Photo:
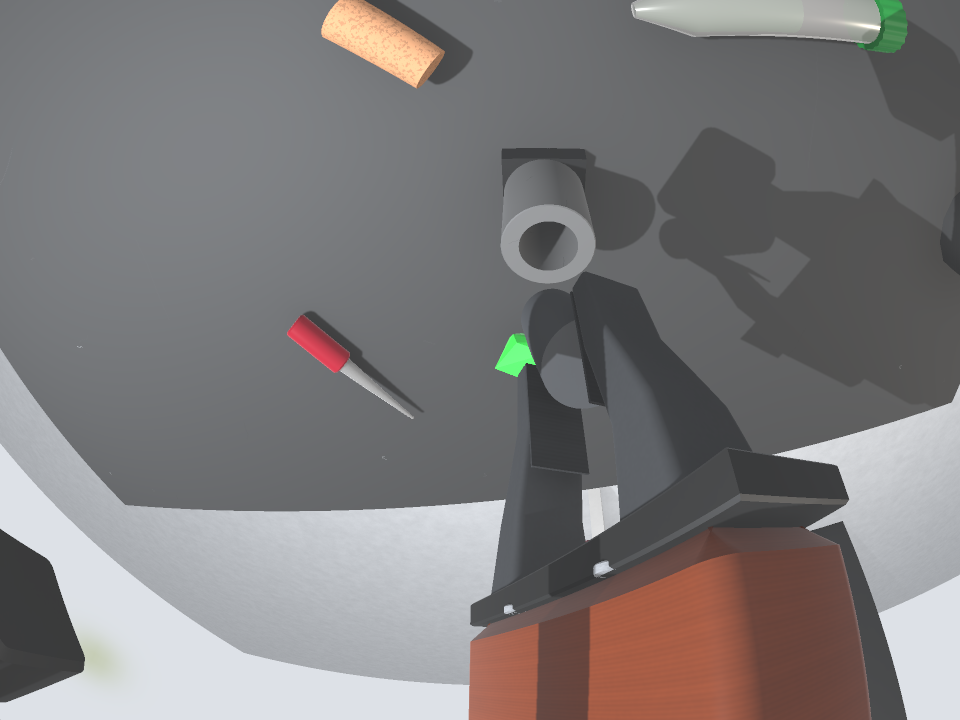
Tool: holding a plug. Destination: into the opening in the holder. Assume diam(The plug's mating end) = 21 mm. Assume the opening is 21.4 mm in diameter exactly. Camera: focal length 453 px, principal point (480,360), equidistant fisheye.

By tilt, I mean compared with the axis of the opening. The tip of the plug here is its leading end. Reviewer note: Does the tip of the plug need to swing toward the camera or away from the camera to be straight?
The tip needs to swing 26° toward the camera.
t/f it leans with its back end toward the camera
true
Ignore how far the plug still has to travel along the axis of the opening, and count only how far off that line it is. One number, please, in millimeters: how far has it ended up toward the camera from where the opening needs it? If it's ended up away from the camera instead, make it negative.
-0.7 mm
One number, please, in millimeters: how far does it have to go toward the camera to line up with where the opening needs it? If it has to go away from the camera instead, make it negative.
+0.7 mm
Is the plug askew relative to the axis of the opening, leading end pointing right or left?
Left
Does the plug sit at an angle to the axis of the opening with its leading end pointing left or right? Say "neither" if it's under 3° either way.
Left
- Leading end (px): (550,318)
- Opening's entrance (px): (548,246)
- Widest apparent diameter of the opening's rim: 59 px
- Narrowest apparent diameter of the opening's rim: 49 px
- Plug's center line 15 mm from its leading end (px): (564,333)
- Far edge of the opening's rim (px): (550,270)
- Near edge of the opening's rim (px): (546,221)
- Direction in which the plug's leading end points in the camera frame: [-0.09, -0.36, 0.93]
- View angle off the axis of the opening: 34°
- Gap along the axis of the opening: 37.0 mm
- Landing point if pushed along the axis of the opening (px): (546,248)
